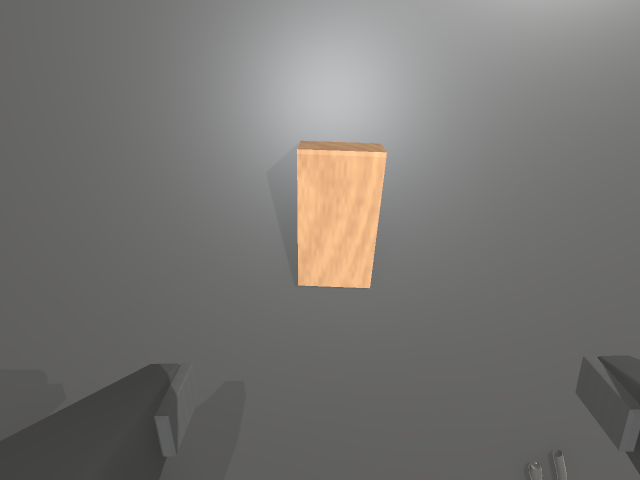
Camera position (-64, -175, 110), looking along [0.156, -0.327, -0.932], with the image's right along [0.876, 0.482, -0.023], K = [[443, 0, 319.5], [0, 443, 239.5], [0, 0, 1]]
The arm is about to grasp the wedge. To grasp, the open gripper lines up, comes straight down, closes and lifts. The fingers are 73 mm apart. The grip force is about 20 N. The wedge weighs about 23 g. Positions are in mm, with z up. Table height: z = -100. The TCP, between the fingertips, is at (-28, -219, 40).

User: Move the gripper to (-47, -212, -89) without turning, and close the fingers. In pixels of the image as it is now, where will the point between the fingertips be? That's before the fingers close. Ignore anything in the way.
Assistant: (323, 164)

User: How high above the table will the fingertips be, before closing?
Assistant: 11 mm

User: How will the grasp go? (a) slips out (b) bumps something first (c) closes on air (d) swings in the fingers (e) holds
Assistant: e

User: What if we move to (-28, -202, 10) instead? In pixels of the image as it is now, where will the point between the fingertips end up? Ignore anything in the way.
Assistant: (408, 248)

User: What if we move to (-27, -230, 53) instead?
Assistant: (361, 471)

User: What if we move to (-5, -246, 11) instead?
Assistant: (390, 414)
